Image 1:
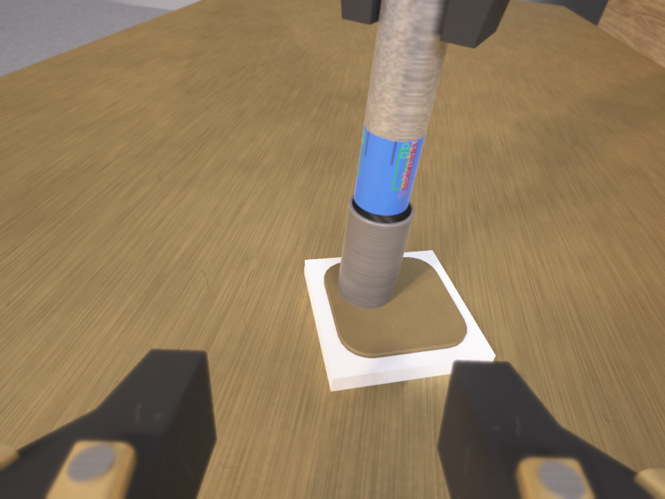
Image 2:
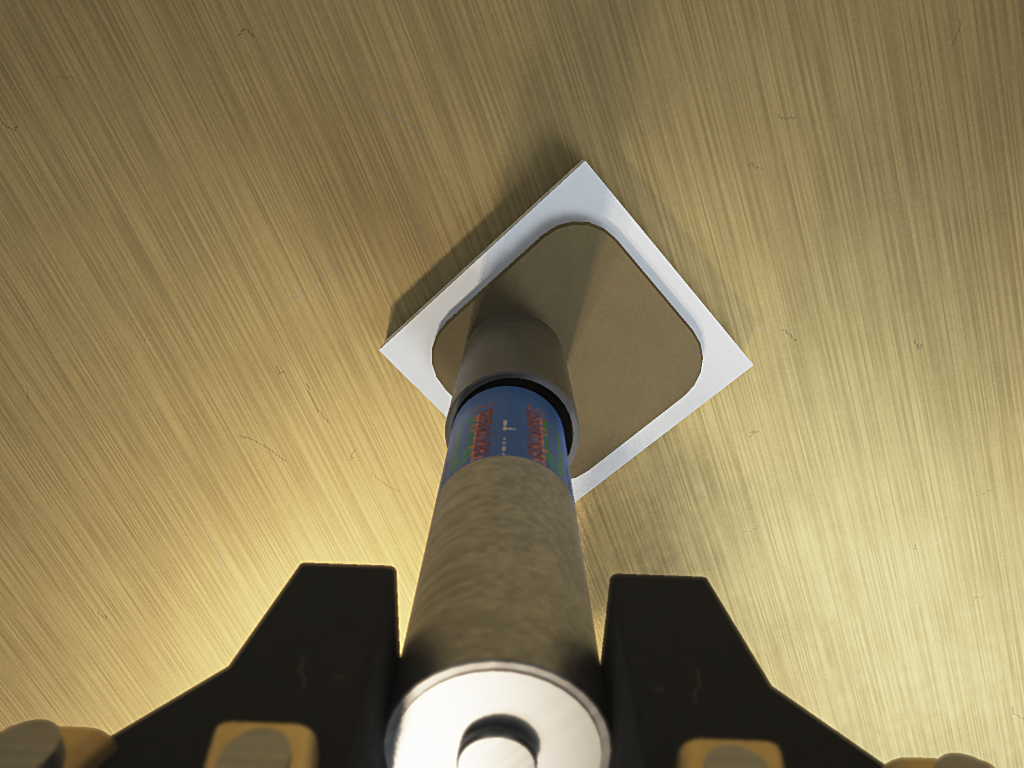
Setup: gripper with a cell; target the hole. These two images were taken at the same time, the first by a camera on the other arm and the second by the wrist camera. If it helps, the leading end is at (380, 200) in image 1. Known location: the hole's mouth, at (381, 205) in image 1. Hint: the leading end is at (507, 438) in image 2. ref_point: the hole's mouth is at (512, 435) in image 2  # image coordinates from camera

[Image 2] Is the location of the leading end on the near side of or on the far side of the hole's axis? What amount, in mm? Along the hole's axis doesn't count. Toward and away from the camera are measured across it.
0 mm
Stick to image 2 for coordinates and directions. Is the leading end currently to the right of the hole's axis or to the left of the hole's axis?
left
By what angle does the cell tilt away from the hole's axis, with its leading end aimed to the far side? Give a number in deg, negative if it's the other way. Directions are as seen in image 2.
0
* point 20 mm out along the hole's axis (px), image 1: (391, 158)
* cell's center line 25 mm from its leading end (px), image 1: (392, 139)
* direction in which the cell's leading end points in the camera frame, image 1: [-0.09, 0.76, 0.65]
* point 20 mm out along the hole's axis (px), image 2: (511, 485)
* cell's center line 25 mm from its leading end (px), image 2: (505, 505)
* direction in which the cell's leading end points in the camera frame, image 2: [0.01, -0.34, 0.94]
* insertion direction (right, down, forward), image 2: [0.01, -0.34, 0.94]
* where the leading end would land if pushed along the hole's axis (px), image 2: (507, 434)
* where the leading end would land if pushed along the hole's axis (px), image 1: (380, 204)
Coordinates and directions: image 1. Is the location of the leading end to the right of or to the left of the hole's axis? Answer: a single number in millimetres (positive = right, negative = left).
-1
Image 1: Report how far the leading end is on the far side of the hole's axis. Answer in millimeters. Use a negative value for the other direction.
1
